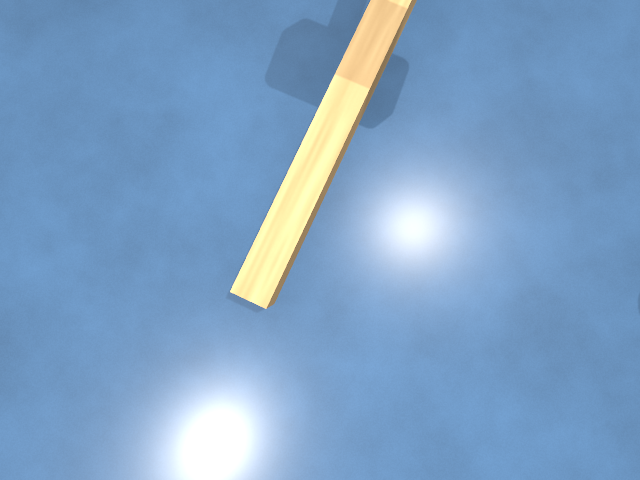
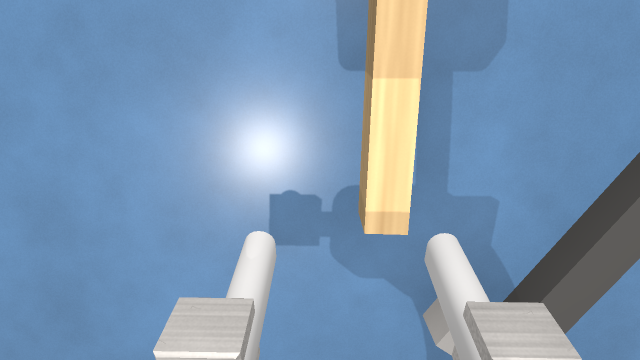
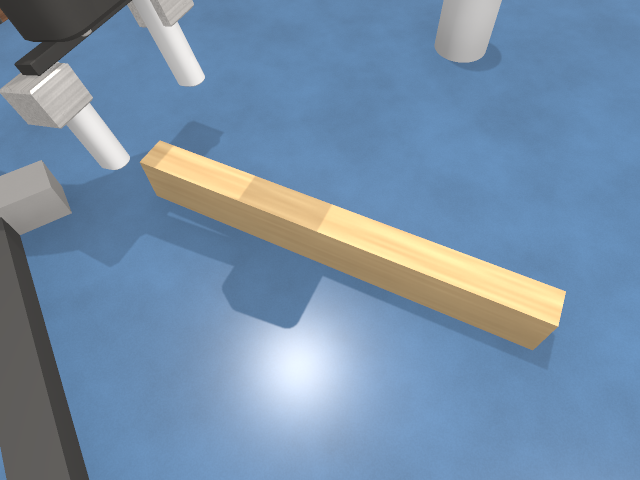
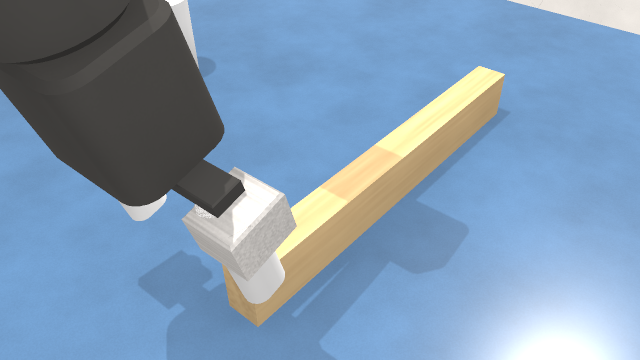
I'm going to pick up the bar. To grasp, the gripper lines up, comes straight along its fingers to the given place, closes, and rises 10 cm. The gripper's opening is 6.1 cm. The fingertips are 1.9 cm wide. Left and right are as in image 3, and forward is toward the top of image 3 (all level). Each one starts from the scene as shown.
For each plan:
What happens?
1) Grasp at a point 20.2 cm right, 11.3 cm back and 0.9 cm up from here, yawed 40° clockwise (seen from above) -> The fingers miss it, and close on air.
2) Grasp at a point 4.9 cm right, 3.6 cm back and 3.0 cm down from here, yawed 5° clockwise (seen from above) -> It's held firmly, and lifts cleanly.
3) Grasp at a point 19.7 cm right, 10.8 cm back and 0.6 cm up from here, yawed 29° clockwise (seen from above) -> The fingers miss it, and close on air.
